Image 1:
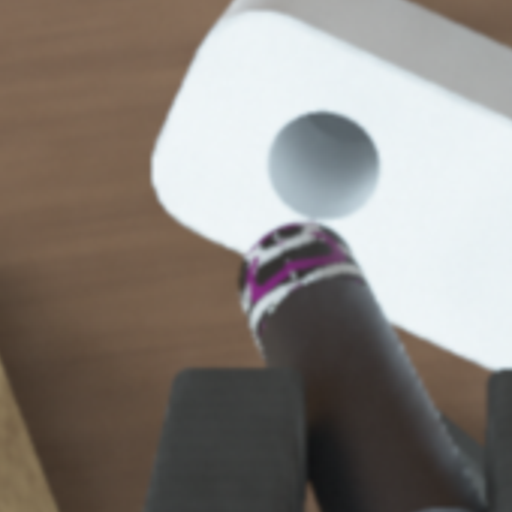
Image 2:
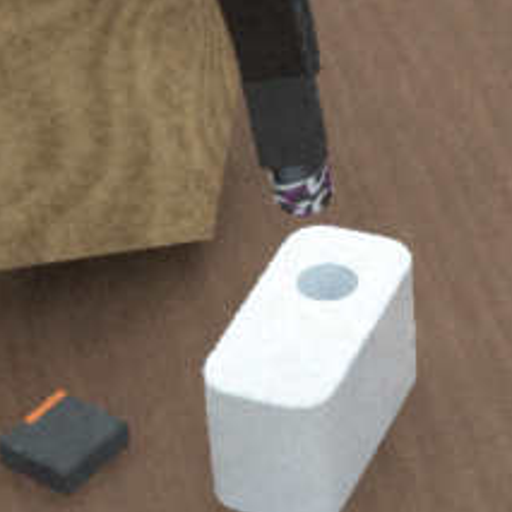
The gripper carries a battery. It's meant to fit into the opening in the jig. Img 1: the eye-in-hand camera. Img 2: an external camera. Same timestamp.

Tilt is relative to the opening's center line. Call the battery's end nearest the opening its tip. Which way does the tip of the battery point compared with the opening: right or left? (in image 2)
Right

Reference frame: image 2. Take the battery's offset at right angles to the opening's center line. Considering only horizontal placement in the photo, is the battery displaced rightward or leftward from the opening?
It's displaced leftward.

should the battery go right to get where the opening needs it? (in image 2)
yes

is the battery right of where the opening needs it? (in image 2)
no

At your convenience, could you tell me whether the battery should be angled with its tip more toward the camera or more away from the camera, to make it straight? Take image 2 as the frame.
Toward

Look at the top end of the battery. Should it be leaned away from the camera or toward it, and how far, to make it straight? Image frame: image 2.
Away from the camera, 19 degrees
